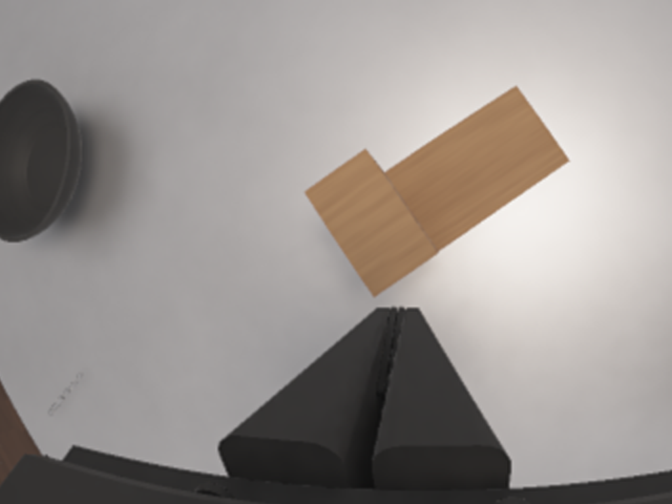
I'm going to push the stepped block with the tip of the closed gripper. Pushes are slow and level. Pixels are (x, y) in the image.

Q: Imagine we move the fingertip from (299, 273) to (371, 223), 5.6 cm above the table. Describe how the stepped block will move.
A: It slides along with almost no turn.
